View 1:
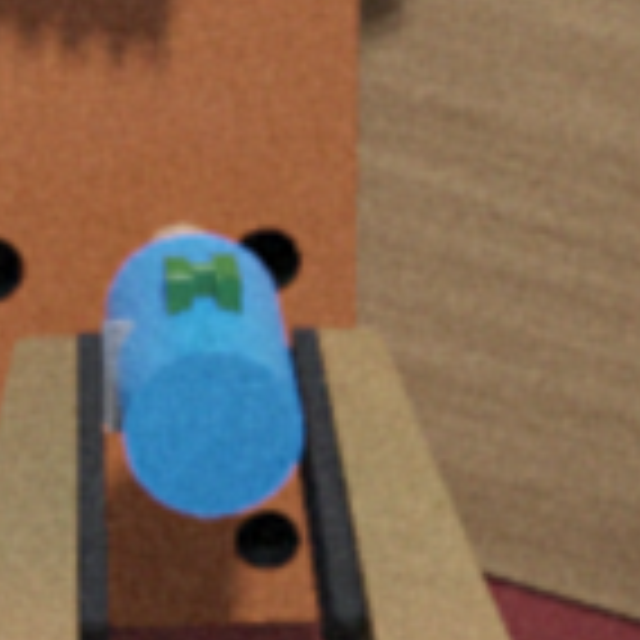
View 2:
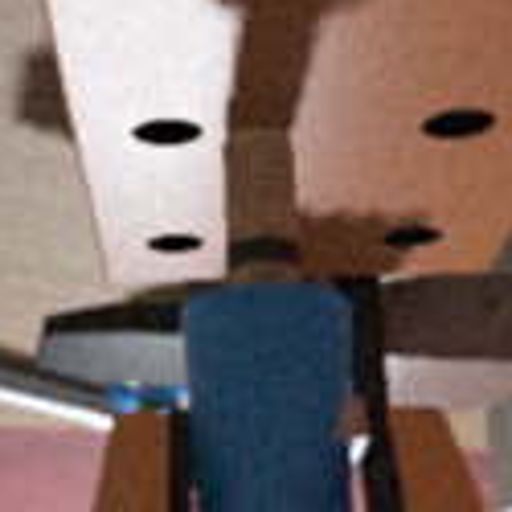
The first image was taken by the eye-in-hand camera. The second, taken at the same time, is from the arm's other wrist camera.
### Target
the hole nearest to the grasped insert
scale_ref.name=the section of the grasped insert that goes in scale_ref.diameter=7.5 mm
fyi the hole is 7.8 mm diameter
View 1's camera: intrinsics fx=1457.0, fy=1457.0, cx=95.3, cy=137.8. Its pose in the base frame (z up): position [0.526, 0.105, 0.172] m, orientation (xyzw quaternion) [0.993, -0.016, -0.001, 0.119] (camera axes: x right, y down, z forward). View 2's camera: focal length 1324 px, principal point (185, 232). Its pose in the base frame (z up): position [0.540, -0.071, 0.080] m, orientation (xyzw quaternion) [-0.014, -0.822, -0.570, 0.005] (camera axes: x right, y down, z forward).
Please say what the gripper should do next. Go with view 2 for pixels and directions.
Move the grasped insert 9.3 mm left and 1.3 mm to the near side. Then guide it straight in.
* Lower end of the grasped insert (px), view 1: (180, 256)
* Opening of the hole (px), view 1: (266, 261)
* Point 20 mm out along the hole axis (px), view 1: (290, 327)
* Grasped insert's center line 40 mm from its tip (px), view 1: (209, 413)
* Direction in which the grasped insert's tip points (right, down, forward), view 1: [0.00, -0.24, 0.97]
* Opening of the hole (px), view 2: (167, 132)
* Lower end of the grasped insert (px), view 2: (257, 142)
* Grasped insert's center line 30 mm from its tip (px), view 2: (270, 426)
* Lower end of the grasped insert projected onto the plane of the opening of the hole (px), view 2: (257, 134)
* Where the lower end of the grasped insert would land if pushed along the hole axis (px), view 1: (180, 253)
